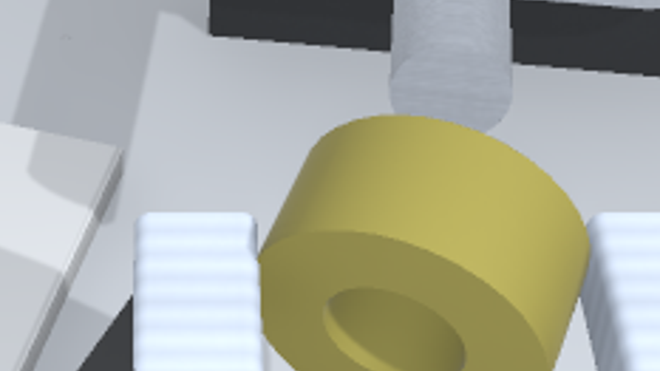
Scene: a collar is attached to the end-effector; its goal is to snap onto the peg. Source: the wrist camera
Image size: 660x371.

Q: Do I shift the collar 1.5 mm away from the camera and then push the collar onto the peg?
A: Not yet. That move goes the wrong way. Swing the collar's rear end 17 degrees right and 7 degrees toward the camera, pivoting on its leading end. Shift the collar 1.5 mm toward the camera. Then push it straight on.
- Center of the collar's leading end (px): (443, 219)
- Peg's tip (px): (450, 94)
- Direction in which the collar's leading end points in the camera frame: [0.39, -0.71, 0.59]
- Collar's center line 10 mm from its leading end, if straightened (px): (442, 321)
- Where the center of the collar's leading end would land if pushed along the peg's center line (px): (444, 109)
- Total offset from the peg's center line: 1.6 mm
